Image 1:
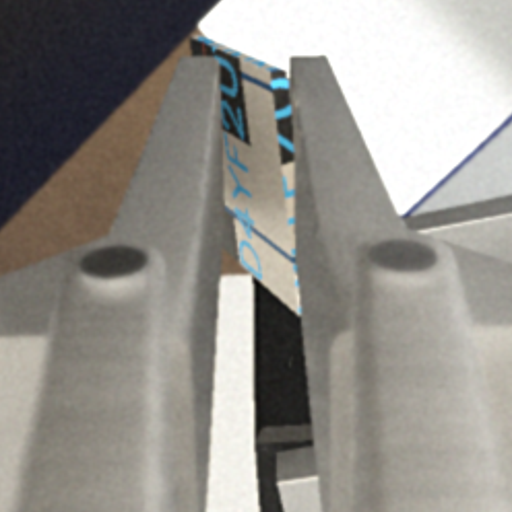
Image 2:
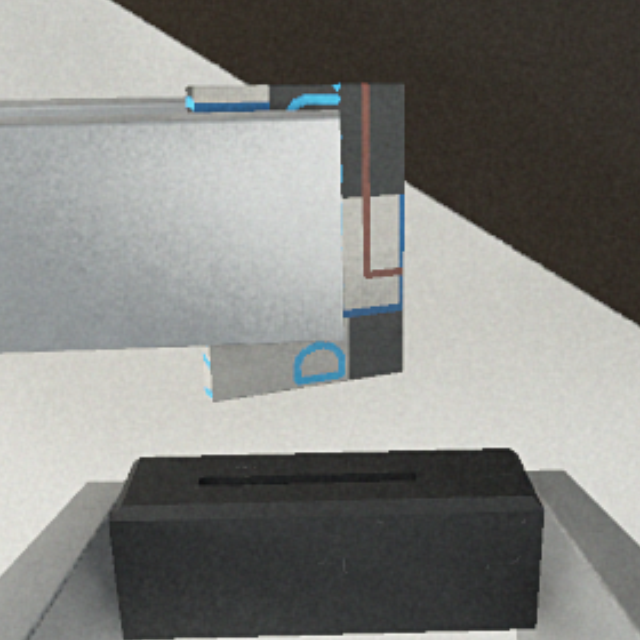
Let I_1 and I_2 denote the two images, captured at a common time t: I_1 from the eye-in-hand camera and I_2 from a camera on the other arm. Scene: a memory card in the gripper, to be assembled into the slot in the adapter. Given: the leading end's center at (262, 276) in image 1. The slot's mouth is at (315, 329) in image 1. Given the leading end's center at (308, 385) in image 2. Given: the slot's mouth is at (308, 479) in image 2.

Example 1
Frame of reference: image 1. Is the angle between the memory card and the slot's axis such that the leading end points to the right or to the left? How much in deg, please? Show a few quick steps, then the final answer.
Leading end at (262, 276)
30 mm back along its center line: (235, 66)
If it were straight, that would be at (247, 65)
The difference has a component of 12.8 px to the left
At about 7.9 px/mm, that's 12.8 / 7.9 = 1.6 mm
Its back end leans asin(1.6 / 30) = 3° that way, so its leading end points to the right
Final answer: Right, 3°

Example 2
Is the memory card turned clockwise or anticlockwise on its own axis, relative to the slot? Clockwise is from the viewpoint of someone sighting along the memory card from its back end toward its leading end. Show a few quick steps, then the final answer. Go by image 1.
Across its leading end, its midline runs from (255, 278) to (269, 273)
Matched to the slot, that would run from (254, 276) to (270, 275)
So it's rolled about 27° anticlockwise
Final answer: Anticlockwise

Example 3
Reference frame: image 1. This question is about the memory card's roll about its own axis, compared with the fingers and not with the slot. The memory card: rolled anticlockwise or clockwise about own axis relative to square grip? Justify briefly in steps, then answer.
Across its leading end, its midline runs from (255, 278) to (269, 273)
Square in the fingers, that would run from (254, 276) to (270, 275)
So it's rolled about 27° anticlockwise
Final answer: Anticlockwise
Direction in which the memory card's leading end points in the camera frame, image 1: [0.12, 0.95, 0.28]
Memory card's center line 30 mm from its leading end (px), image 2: (300, 105)
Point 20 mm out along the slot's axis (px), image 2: (302, 302)
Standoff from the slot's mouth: 8.7 mm
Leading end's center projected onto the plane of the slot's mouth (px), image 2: (310, 455)
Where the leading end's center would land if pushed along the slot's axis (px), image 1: (266, 331)
